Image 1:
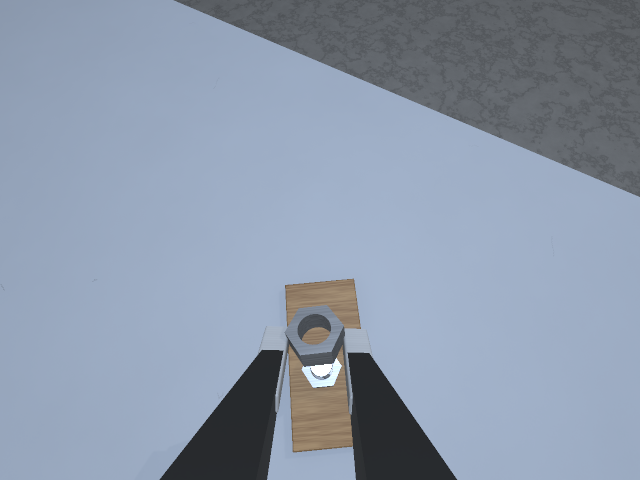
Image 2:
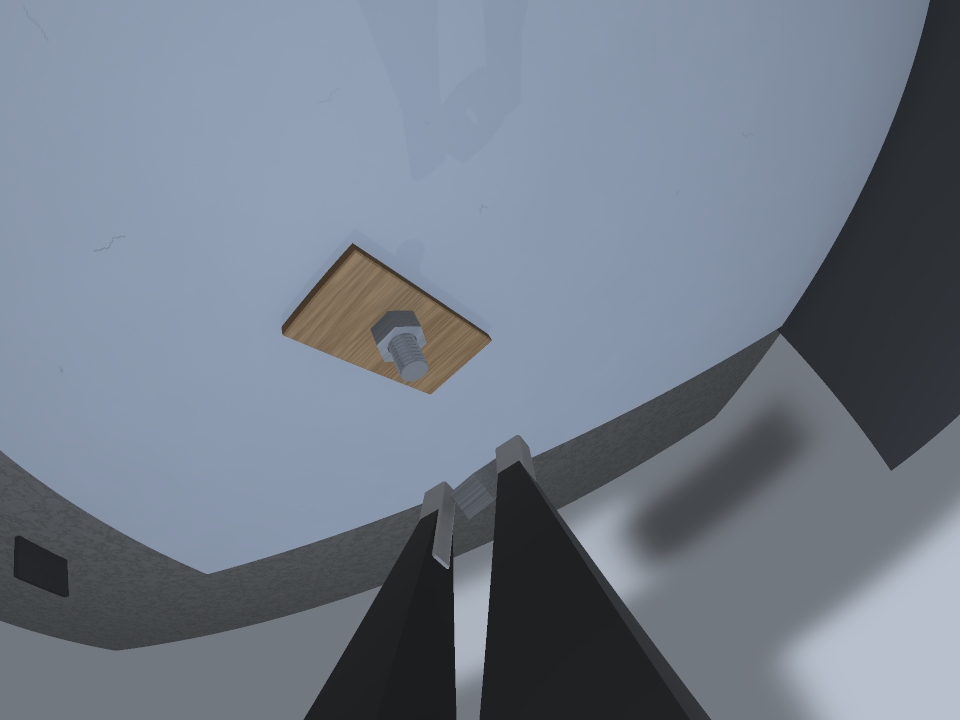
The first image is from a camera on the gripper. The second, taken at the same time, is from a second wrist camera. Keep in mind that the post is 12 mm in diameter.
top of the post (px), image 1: (321, 364)
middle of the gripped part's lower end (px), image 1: (317, 341)
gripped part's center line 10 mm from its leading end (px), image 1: (314, 329)
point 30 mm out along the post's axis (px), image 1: (319, 357)
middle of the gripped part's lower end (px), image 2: (472, 477)
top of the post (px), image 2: (415, 372)
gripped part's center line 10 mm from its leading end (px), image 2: (491, 501)
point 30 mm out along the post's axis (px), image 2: (445, 435)
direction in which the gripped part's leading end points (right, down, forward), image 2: [-0.62, -0.73, 0.30]
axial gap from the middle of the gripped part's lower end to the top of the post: 47.2 mm
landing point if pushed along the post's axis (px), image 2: (421, 374)
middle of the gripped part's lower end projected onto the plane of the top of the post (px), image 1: (320, 356)
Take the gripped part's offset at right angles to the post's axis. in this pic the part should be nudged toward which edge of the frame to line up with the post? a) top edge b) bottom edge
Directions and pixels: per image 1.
b
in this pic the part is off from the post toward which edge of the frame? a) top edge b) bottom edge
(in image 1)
a
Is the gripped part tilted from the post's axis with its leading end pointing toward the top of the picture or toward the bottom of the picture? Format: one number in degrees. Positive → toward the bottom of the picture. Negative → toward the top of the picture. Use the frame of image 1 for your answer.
18
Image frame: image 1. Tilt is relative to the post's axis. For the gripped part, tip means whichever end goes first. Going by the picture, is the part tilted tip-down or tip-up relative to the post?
tip-down
